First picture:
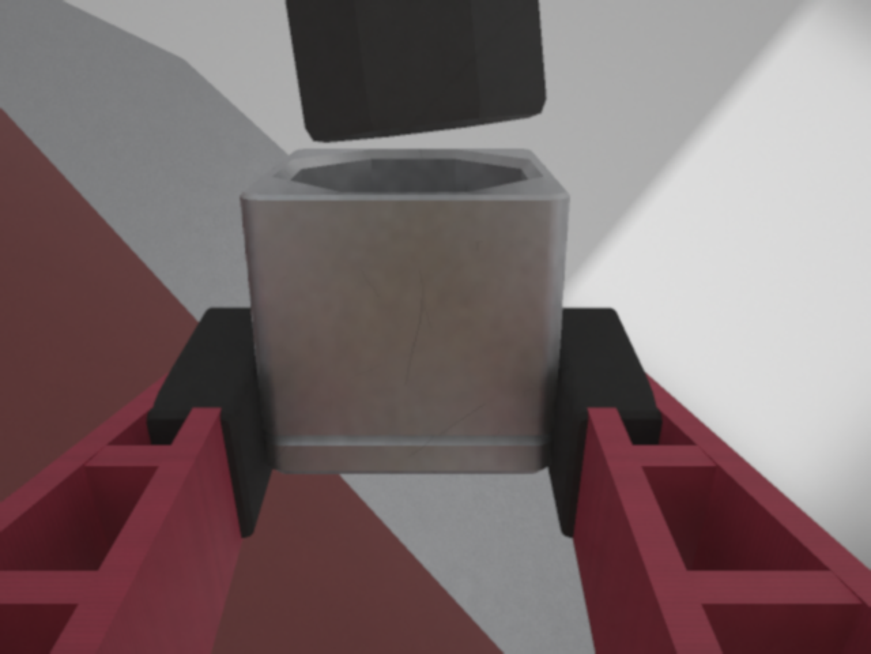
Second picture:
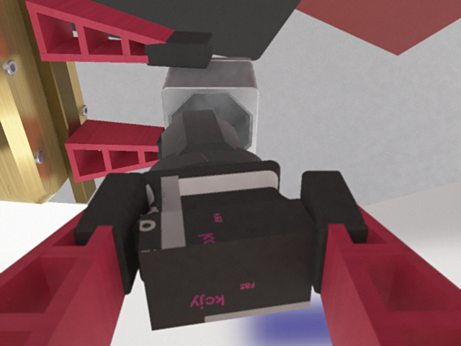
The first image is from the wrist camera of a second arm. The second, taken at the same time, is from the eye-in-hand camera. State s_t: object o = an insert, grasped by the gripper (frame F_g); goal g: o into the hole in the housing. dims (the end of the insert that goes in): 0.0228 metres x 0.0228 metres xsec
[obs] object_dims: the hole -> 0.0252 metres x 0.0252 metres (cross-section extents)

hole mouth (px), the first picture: (409,167)
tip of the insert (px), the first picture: (427,129)
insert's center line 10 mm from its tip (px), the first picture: (414,22)
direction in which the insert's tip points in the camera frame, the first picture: [0.12, 0.97, 0.23]
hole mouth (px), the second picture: (211,131)
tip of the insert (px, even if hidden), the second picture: (198,143)
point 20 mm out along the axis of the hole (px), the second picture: (209,165)
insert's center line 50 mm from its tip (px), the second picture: (222,240)
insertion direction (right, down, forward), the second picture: [-0.02, -0.57, 0.82]
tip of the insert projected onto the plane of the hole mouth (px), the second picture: (199,136)
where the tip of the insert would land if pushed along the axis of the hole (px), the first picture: (427,173)

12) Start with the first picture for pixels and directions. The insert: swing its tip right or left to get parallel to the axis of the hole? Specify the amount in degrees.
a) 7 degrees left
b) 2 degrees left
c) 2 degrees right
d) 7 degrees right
a

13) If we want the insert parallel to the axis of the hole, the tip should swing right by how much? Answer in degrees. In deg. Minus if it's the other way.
-7

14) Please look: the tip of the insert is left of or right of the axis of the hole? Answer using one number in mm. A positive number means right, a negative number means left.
1.8

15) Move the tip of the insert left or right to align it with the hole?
left

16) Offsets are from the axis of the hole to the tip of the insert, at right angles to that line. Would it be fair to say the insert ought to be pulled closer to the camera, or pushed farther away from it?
pushed

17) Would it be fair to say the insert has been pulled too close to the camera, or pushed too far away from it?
pulled

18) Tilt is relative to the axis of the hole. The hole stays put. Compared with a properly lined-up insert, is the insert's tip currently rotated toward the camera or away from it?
The tip is rotated 8° toward the camera.

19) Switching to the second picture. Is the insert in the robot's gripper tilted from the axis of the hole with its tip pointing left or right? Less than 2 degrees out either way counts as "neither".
left

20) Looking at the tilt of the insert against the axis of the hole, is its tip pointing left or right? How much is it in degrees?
left, 8 degrees
